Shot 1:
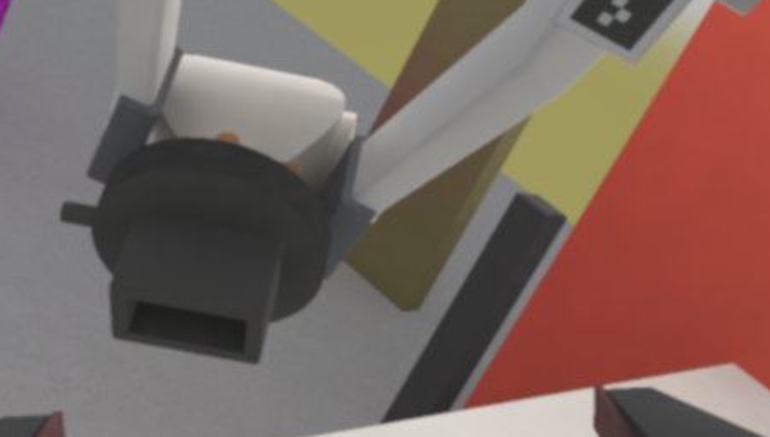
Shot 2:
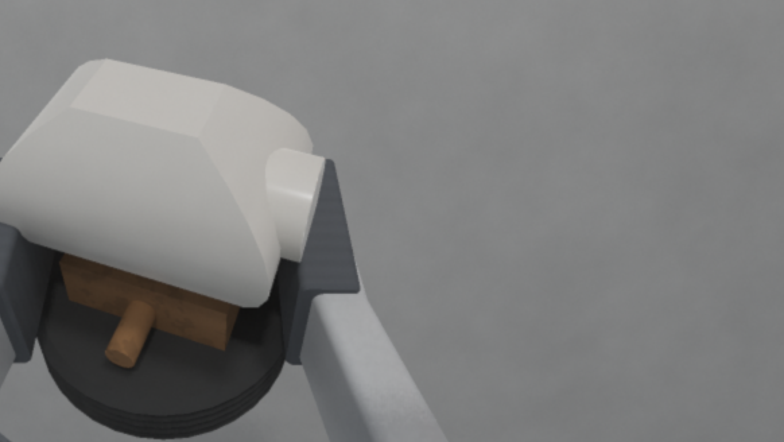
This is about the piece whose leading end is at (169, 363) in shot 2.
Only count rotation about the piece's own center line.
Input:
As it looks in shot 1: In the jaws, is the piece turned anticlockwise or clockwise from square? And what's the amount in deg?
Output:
19.0° anticlockwise
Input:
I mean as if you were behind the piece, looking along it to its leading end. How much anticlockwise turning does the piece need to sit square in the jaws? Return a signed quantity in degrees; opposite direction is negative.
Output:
+19.0
